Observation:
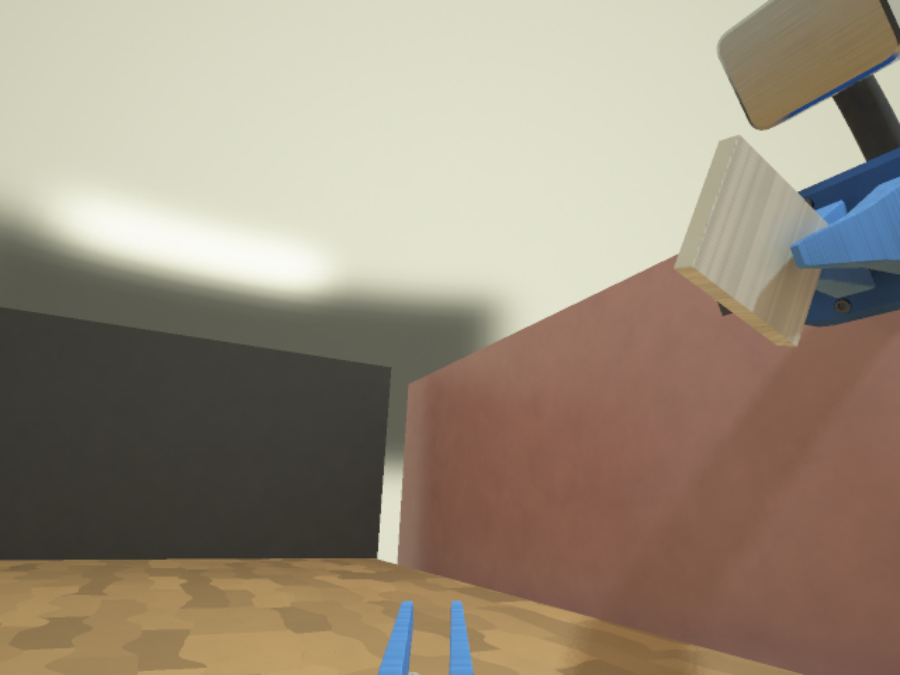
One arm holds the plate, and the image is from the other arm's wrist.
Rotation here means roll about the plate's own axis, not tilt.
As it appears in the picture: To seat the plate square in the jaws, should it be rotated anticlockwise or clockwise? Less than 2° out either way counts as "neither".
Anticlockwise

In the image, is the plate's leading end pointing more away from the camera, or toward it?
Toward

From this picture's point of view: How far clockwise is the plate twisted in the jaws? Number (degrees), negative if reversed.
18
